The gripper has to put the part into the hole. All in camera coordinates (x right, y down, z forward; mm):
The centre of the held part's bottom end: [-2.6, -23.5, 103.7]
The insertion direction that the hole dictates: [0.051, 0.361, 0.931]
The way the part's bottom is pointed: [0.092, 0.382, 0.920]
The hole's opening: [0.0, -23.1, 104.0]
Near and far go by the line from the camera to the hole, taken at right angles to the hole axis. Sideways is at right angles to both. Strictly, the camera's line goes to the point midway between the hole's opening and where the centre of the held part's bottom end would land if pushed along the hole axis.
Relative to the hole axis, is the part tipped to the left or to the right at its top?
left
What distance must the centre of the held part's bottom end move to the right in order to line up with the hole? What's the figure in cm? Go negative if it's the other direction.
0.26
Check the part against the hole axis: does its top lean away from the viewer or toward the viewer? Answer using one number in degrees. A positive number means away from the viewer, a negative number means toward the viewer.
1.6
